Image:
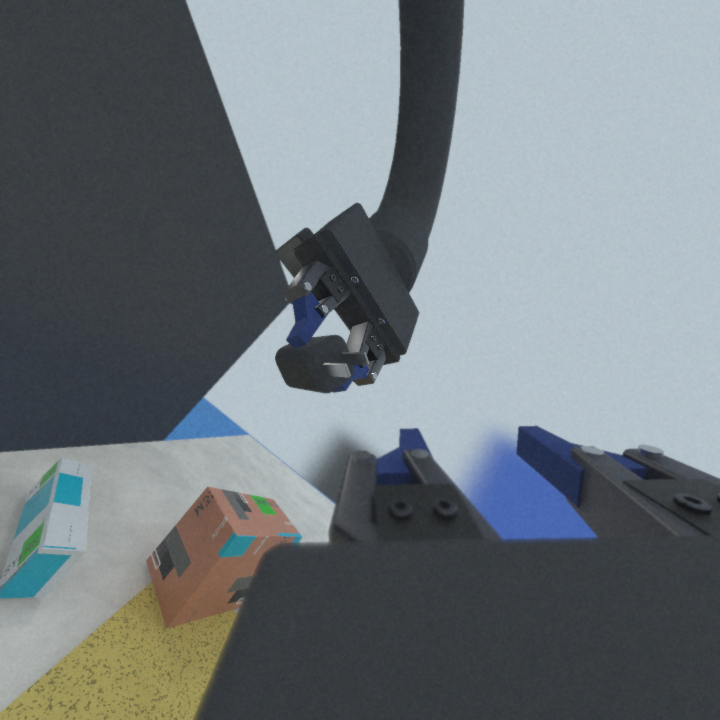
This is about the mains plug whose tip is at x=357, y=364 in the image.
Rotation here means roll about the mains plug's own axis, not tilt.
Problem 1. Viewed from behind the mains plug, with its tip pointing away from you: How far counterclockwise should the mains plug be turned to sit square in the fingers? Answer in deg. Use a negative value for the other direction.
-19.8

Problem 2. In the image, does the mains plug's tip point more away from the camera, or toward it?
Toward

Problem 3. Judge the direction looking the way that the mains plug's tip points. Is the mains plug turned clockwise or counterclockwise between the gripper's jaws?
Counterclockwise
